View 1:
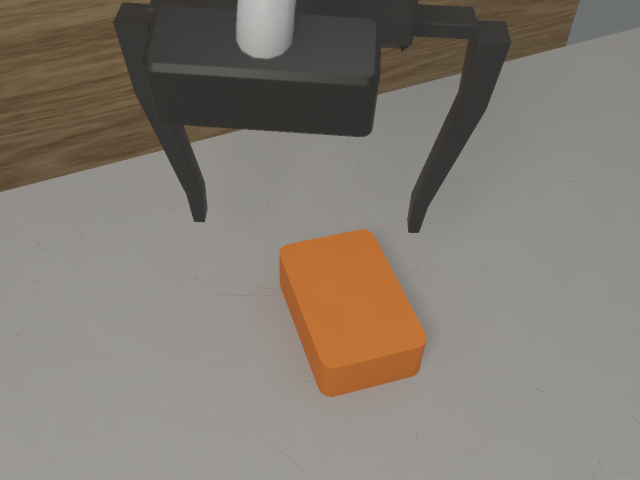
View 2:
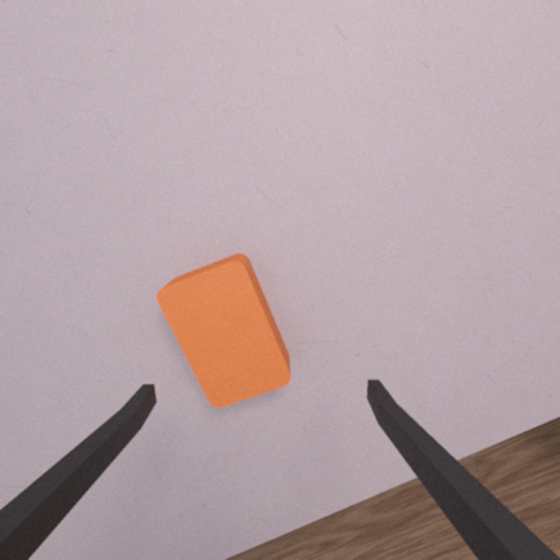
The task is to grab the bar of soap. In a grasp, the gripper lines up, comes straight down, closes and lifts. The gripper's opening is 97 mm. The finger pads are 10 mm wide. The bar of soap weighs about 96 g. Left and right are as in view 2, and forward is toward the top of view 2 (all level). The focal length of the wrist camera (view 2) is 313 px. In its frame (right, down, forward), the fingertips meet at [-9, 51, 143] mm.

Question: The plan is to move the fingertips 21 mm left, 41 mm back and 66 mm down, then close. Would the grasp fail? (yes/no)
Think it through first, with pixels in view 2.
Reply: Open fingertips: [167, 386] and [307, 383]
Their height above the table: 7 mm
Way in: clear.
The fingers overlap it by 18 mm from their tips.
They meet a corner or a slope.
That's too steep for friction to hold.
Answer: yes

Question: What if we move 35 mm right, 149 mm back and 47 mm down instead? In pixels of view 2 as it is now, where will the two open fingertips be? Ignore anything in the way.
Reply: [250, 532] and [383, 529]

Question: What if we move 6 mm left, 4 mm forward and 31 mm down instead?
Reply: [165, 352] and [340, 349]

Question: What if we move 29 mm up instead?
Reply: [125, 441] and [388, 436]

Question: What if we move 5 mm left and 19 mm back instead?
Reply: [149, 428] and [353, 423]
